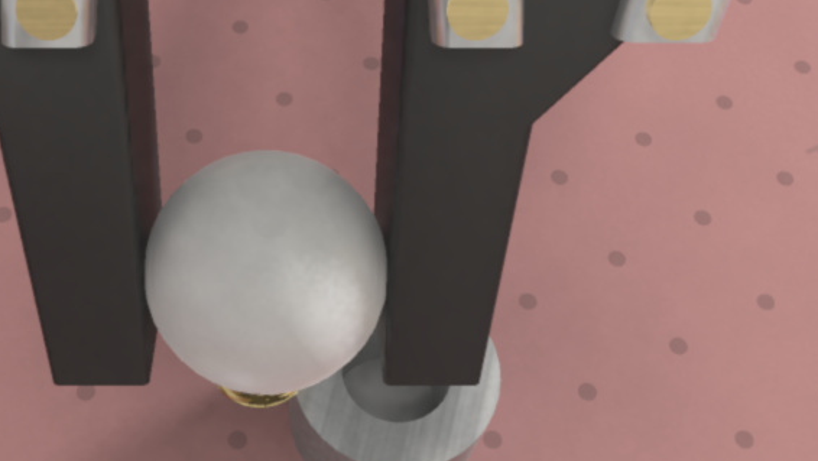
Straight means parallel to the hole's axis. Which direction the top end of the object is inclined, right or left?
It is inclined to the right.

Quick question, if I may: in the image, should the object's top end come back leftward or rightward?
It should come back 2° leftward.

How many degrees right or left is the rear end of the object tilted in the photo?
2° right.

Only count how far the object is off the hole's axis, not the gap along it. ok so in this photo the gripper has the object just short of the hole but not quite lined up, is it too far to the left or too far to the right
too far to the left

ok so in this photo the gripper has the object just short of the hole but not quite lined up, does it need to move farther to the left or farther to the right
farther to the right

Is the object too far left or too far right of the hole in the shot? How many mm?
Left, 16 mm

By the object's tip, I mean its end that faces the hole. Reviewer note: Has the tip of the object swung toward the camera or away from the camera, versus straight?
The tip has swung 4° away from the camera.
